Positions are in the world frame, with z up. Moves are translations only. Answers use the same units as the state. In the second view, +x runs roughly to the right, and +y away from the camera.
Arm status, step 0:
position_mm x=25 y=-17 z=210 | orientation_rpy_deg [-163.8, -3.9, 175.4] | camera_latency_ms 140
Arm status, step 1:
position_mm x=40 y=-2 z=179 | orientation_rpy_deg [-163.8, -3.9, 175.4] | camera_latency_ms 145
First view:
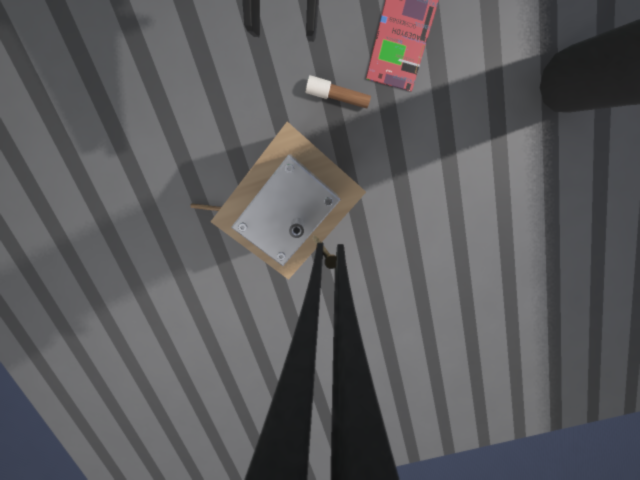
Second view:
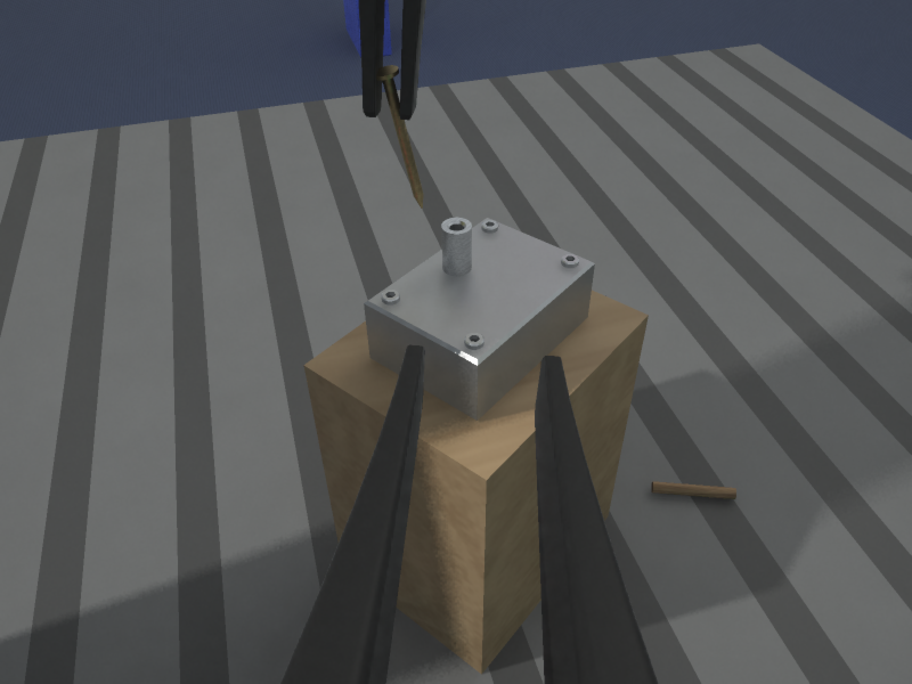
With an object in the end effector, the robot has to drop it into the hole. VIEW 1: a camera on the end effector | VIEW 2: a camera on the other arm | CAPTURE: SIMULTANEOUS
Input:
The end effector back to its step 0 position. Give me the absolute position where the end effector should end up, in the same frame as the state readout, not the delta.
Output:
x=25 y=-17 z=210
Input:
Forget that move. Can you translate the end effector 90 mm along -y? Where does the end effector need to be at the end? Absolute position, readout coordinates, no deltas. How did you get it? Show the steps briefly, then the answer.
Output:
Now at x=40 y=-2 z=179
Move by x=0 y=-90 z=0
x: 40 + 0 = 40
y: -2 - 90 = -92
z: 179 + 0 = 179
So: x=40 y=-92 z=179
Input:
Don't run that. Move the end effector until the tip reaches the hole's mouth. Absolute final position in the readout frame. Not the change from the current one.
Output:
x=50 y=-4 z=174
